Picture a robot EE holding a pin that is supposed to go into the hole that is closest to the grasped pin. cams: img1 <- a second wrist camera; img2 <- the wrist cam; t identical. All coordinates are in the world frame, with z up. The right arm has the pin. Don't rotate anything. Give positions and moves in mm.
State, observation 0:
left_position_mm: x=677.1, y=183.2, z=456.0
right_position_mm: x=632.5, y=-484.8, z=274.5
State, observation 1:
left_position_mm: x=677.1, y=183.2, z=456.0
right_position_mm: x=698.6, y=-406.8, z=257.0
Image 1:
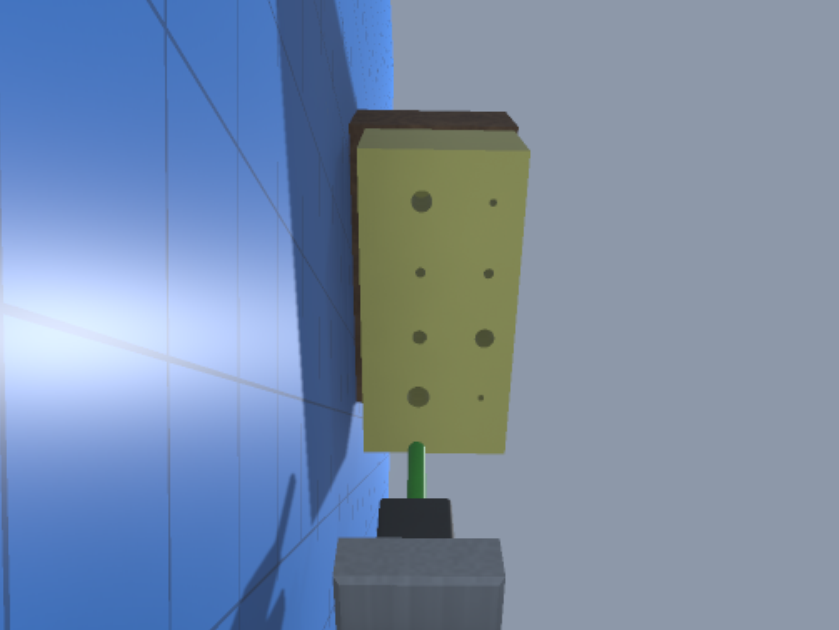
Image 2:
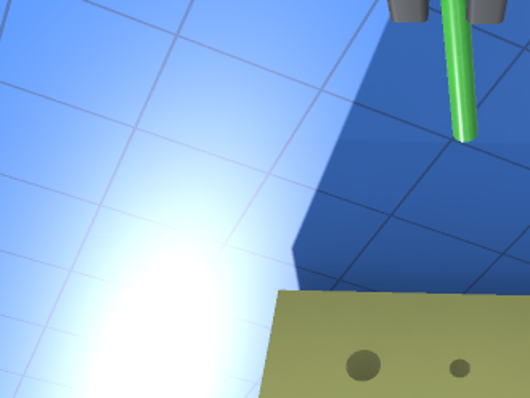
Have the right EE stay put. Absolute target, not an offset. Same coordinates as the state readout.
x=698.6, y=-406.8, z=257.0
